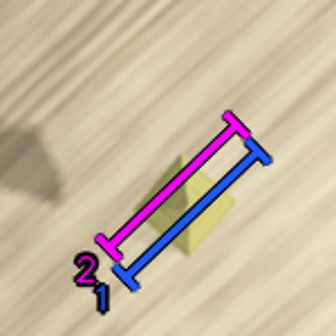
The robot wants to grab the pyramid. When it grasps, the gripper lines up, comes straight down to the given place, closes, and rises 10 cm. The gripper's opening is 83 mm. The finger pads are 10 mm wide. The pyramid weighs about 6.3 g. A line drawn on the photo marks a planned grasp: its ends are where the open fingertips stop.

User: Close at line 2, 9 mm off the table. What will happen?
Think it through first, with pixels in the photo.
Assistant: Open fingertips: [108, 247] and [236, 125]
Way in: clear.
The fingers overlap it by 1 mm from their tips.
They meet a corner or a slope.
That's too steep for friction to hold.
Answer: It slips out as the fingers close.
